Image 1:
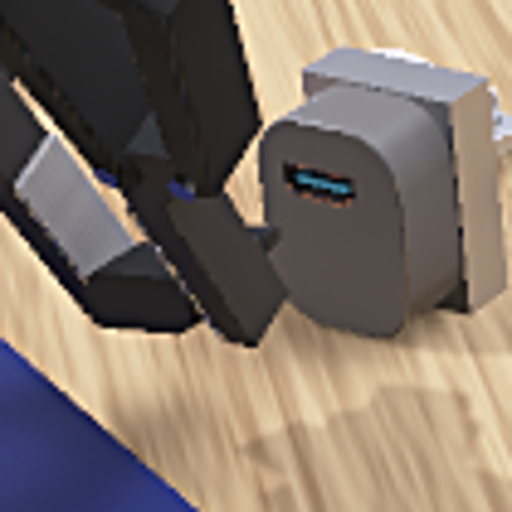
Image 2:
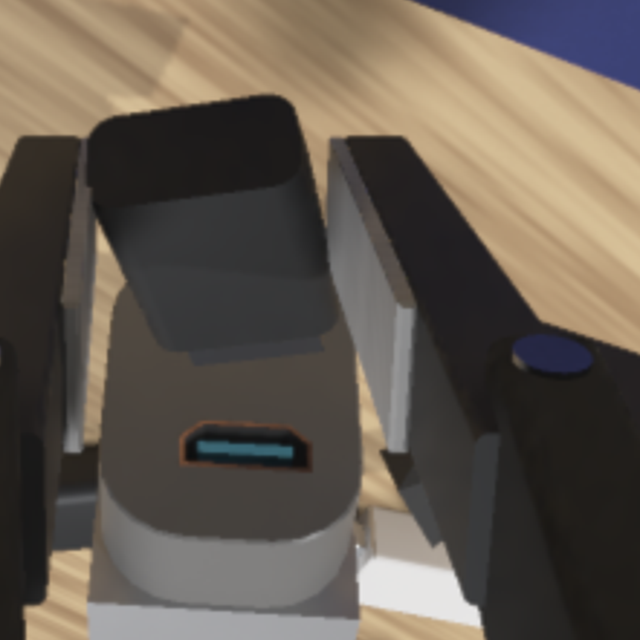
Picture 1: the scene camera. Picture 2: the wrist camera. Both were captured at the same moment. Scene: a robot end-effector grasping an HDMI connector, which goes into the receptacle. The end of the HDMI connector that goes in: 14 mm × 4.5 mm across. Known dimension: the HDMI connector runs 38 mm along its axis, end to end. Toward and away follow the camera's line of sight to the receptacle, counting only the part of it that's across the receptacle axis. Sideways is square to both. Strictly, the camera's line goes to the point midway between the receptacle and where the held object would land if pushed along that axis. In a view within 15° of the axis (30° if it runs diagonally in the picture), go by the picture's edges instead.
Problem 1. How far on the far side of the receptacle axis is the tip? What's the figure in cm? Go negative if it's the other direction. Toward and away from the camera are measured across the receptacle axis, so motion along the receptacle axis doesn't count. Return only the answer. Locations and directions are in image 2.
0.01

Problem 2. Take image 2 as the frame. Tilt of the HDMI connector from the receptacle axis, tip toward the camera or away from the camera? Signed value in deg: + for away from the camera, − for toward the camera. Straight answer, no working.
11

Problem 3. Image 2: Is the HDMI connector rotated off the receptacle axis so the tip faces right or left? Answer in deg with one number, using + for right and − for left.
11

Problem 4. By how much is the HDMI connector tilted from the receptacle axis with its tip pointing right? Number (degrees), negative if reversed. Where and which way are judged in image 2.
11

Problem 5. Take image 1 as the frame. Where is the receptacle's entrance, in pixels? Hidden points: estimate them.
(319, 185)

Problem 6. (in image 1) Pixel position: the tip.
(243, 235)

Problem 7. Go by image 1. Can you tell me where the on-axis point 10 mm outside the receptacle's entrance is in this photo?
(284, 208)

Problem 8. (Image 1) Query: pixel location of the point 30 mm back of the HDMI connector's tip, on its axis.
(160, 288)

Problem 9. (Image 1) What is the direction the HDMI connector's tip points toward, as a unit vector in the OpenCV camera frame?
[0.35, -0.31, 0.88]

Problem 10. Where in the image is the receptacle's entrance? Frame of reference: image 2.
(246, 445)

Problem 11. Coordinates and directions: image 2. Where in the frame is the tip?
(257, 340)

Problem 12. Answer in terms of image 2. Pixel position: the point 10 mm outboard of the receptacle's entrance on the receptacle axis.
(250, 398)

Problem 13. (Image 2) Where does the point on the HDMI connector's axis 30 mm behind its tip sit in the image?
(207, 196)

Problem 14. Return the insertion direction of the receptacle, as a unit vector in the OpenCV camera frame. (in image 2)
[0.00, 0.74, 0.68]

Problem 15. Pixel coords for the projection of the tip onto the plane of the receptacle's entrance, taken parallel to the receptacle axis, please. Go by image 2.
(246, 445)

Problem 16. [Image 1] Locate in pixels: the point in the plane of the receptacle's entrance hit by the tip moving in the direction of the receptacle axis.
(318, 186)
